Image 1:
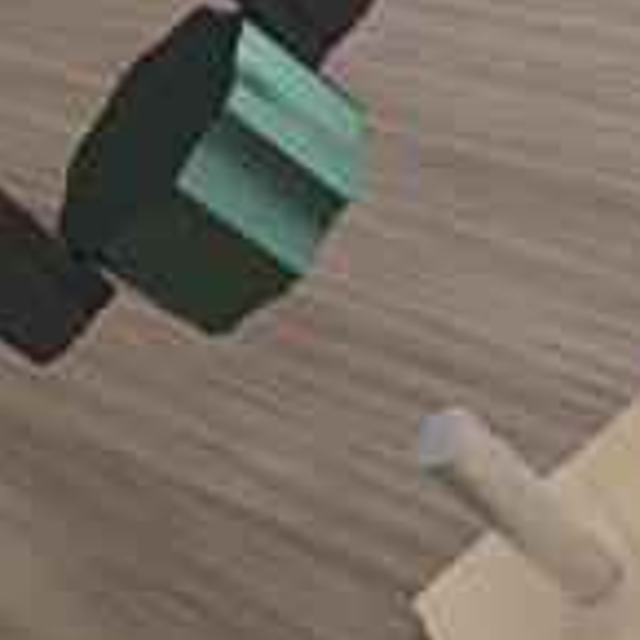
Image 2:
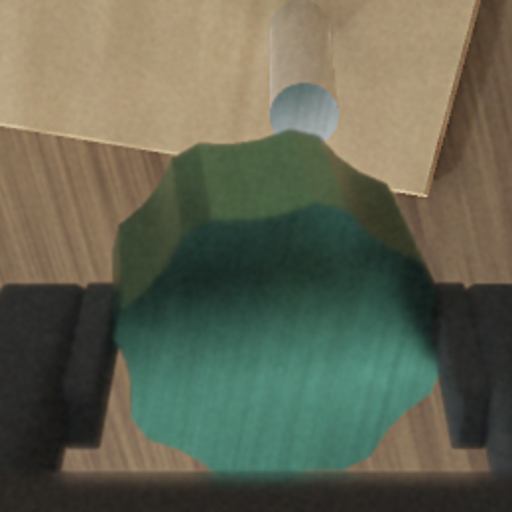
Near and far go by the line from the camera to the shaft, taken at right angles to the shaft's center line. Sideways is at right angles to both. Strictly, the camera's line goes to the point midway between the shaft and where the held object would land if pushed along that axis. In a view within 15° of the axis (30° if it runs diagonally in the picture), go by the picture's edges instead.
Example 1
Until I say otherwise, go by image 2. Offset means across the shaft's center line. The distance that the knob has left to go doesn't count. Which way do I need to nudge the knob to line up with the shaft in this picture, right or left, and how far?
Right, 4.1 mm
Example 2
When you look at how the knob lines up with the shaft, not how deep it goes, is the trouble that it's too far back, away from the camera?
Yes
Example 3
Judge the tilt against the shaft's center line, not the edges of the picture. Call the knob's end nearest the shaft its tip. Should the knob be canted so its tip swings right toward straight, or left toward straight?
Right
